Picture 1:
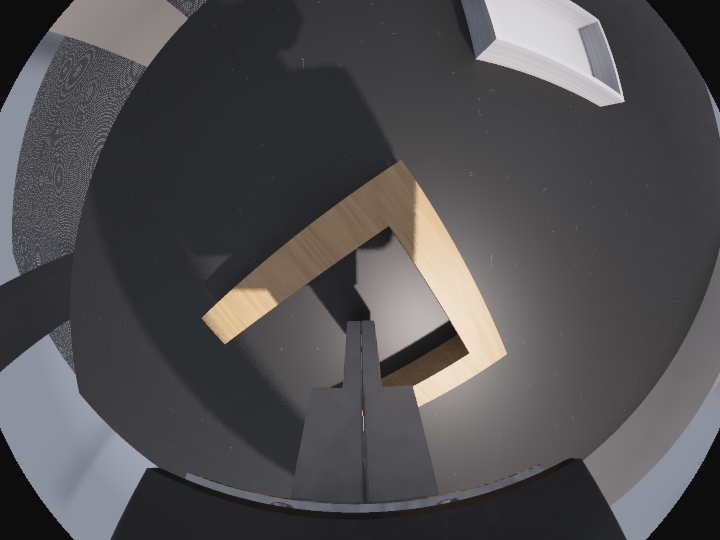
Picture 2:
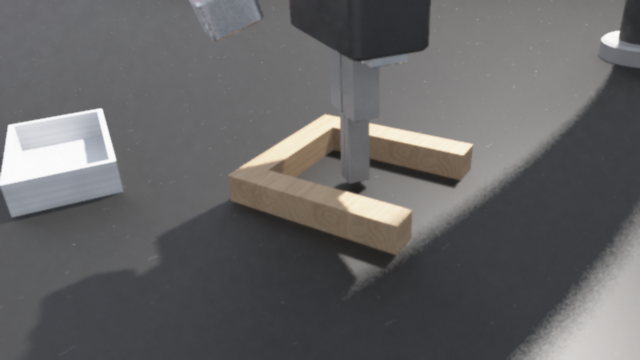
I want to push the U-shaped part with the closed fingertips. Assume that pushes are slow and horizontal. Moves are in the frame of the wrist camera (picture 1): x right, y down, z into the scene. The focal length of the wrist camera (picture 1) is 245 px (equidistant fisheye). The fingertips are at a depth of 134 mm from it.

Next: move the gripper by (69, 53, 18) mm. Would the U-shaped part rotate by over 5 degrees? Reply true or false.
true

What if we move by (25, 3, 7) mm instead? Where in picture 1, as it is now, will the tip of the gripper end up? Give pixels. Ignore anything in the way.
(402, 333)

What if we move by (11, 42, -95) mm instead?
(401, 537)

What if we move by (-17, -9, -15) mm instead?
(327, 322)

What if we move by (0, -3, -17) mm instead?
(361, 335)
